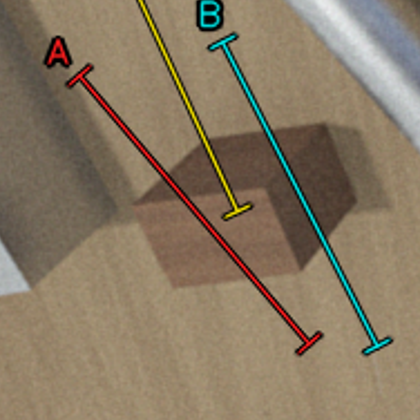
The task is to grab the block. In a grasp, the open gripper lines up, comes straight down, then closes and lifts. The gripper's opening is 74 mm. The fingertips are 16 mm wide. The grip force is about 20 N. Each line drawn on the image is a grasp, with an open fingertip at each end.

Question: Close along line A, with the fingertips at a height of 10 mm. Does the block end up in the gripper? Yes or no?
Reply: Yes
